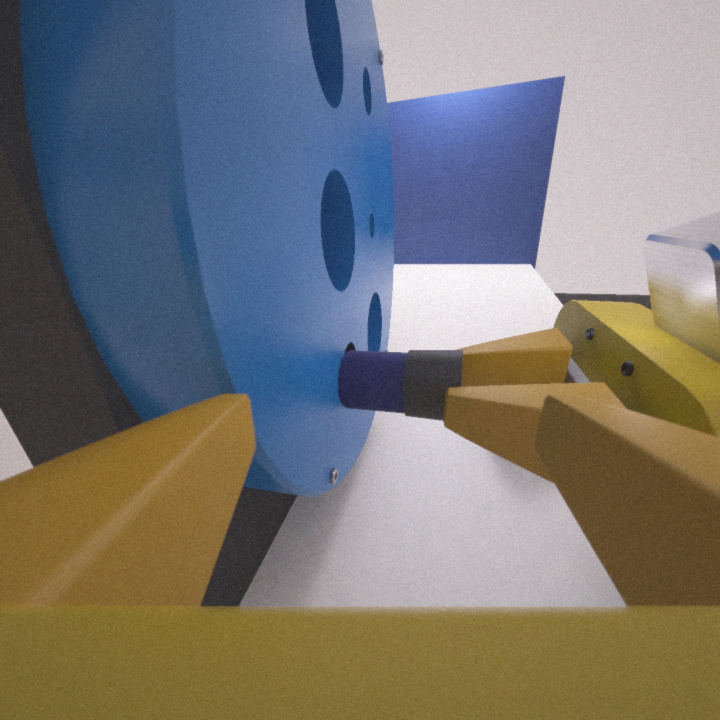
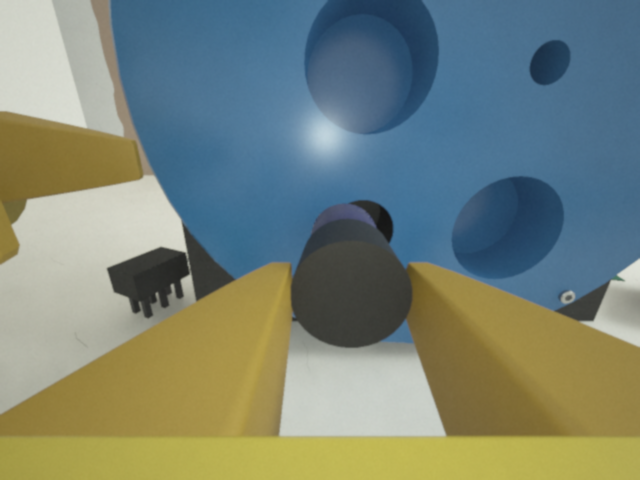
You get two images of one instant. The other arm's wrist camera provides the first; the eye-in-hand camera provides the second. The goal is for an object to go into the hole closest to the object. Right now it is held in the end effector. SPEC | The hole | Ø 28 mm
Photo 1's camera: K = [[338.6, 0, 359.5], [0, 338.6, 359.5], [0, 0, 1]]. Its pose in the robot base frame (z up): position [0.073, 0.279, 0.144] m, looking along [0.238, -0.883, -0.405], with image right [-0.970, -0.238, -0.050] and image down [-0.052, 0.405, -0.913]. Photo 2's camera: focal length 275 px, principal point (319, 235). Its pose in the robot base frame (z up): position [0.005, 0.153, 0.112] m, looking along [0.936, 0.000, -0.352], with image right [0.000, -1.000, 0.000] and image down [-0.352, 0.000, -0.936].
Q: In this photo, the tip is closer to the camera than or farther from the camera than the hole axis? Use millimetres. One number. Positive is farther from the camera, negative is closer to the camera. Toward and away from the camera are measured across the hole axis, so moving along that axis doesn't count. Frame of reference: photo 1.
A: -7
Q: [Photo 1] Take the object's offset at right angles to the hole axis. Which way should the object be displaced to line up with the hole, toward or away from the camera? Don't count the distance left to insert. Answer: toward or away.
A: away
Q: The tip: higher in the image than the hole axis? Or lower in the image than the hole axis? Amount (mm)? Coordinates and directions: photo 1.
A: 4 mm lower
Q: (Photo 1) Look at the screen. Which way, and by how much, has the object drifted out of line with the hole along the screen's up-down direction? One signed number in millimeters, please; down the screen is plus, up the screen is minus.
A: +4 mm
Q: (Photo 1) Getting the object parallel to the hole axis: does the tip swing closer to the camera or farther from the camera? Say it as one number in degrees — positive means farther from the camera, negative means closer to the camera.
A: -3
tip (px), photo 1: (347, 379)
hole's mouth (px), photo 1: (349, 370)
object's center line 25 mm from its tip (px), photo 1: (399, 382)
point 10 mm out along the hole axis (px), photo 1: (369, 371)
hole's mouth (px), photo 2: (361, 231)
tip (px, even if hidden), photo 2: (343, 234)
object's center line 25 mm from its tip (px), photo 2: (345, 256)
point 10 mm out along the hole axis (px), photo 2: (365, 239)
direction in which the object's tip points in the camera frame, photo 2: [0.05, -0.32, 0.95]
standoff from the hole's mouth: 1 mm
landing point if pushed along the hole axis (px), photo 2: (343, 233)
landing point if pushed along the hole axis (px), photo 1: (345, 379)
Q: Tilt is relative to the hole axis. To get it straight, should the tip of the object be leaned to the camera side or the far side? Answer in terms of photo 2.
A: Lean it 3° to the camera side.
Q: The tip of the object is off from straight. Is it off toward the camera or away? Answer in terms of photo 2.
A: away
